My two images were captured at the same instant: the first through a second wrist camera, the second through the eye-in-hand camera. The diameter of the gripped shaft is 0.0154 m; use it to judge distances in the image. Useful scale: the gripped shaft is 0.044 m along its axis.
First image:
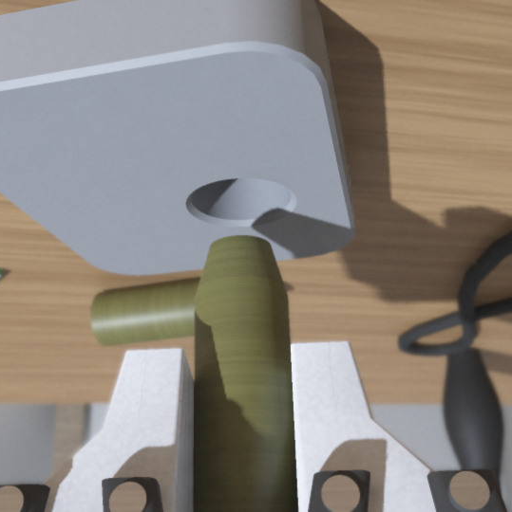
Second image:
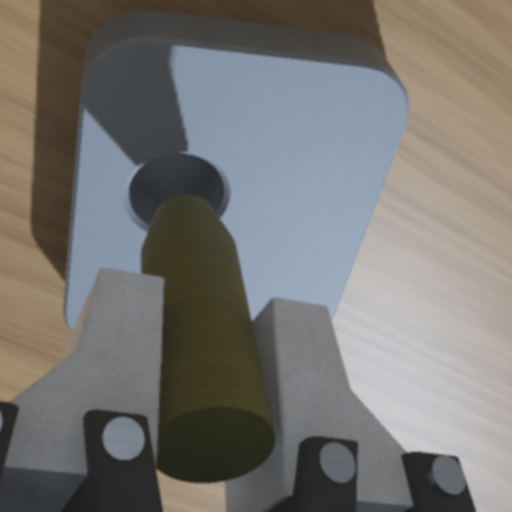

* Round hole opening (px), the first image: [241, 204]
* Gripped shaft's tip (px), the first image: [240, 247]
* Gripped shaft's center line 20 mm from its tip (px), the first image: [242, 363]
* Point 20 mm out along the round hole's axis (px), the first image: [244, 315]
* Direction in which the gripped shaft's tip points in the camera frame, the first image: [-0.03, -0.92, 0.38]
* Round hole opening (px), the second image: [177, 196]
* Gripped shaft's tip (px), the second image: [184, 219]
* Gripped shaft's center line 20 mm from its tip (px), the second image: [194, 304]
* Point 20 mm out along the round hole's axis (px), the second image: [185, 272]
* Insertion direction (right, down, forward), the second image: [-0.10, -0.57, 0.81]
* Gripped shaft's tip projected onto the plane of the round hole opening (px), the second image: [181, 192]
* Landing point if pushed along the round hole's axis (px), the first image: [239, 207]
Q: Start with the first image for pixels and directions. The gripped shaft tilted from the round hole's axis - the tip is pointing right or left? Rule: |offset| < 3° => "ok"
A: ok
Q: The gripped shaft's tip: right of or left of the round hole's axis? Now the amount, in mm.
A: 0.4 mm left
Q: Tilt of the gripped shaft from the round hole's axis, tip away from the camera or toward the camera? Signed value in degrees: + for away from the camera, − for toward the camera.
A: 1
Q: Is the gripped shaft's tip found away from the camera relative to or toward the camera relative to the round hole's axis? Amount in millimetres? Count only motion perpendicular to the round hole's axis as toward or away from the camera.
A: 1.0 mm away
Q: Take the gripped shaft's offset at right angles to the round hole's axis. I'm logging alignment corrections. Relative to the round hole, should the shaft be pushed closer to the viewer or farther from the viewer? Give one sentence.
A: It should be pushed closer to the viewer.
